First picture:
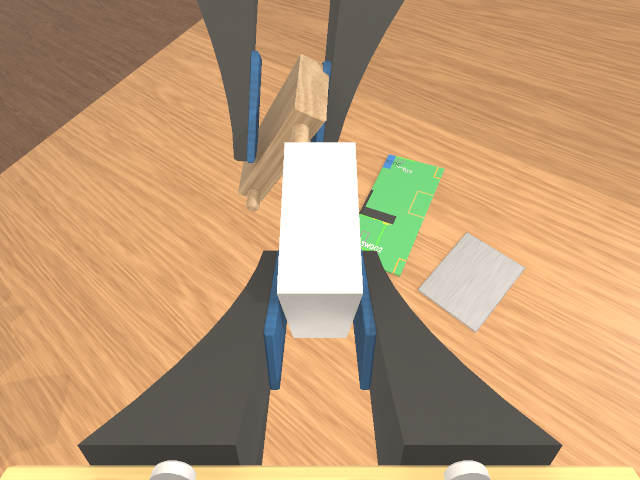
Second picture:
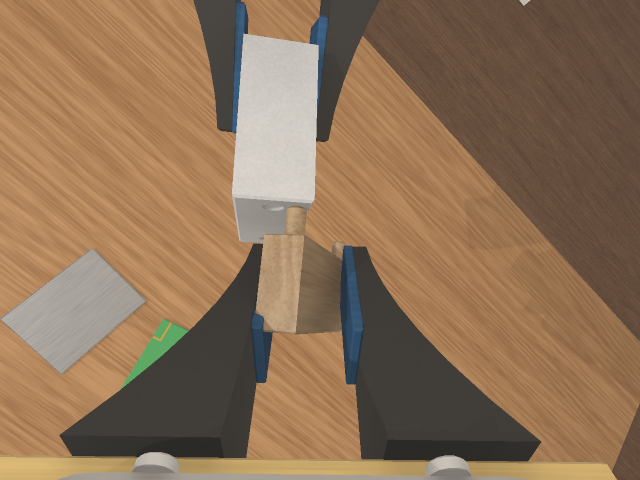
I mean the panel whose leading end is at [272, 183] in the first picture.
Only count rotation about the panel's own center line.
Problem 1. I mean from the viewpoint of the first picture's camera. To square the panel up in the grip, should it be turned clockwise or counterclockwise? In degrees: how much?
20 degrees counterclockwise
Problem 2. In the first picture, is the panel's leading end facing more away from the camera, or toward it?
Toward
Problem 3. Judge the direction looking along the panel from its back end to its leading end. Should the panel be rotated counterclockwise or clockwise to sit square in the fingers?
Clockwise
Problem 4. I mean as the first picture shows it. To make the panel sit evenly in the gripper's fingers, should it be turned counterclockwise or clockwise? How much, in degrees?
20 degrees counterclockwise
